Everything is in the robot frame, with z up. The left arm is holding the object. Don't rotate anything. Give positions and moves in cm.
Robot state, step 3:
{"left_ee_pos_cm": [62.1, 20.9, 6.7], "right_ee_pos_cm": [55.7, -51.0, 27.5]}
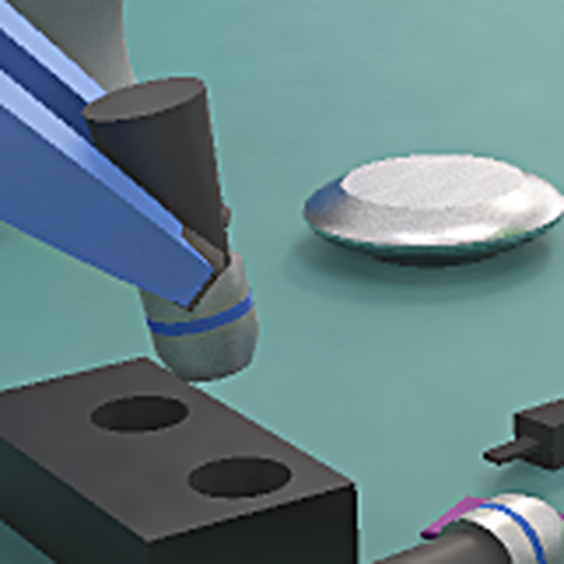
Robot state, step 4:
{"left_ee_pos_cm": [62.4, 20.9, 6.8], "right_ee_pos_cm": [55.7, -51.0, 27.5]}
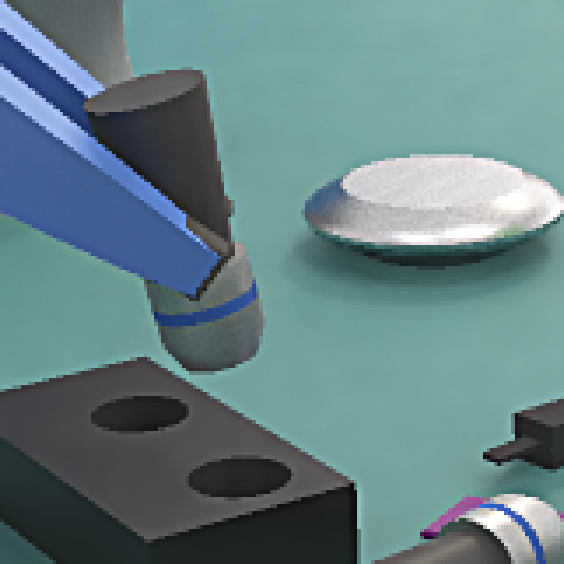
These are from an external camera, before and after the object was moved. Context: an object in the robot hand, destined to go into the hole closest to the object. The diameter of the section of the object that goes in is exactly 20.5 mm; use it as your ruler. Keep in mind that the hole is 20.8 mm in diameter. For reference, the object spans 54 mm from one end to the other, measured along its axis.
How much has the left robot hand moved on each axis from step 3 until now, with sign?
[0.3, 0.0, 0.1]

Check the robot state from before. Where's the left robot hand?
[62.4, 20.9, 6.8]
